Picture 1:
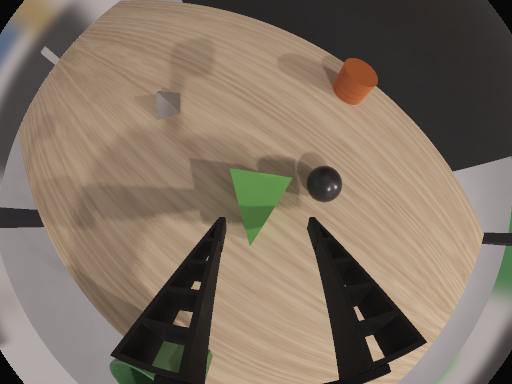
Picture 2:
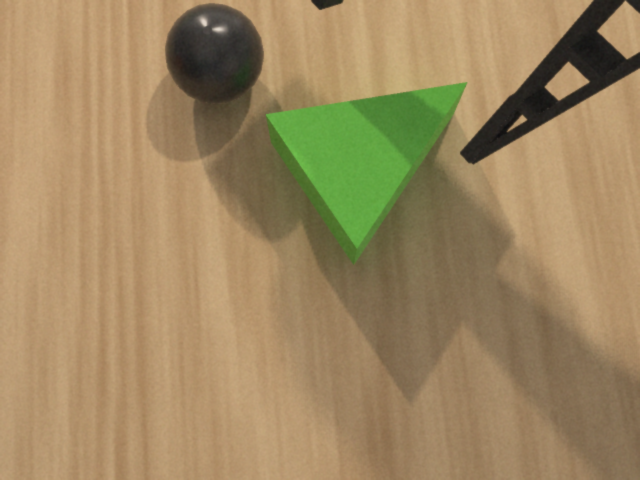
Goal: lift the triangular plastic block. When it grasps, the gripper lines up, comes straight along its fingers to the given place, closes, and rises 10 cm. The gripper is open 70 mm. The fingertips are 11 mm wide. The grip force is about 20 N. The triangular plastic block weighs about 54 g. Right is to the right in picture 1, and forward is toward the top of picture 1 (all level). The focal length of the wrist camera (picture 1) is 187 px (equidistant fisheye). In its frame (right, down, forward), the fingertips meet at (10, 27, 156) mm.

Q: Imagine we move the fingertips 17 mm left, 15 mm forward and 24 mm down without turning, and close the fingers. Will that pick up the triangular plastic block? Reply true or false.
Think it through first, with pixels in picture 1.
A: Open fingertips: (213, 206) and (284, 206)
Their height above the table: 17 mm
Way in: clear.
The fingers overlap it by 19 mm from their tips.
Width at the pads: 35 mm
Once gripped, the pads press on it about 25° from head-on.
Weight: about 54 g
Center of mass: (257, 198)
The pads can hold that.
Answer: true

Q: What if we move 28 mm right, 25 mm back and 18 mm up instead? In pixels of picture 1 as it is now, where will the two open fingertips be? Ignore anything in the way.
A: (259, 257) and (345, 253)

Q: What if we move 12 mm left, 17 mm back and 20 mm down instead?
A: (216, 238) and (289, 239)

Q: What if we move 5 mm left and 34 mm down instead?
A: (226, 220) and (294, 221)

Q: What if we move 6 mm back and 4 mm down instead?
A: (226, 229) and (306, 229)

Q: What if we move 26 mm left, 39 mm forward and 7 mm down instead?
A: (199, 178) and (276, 179)
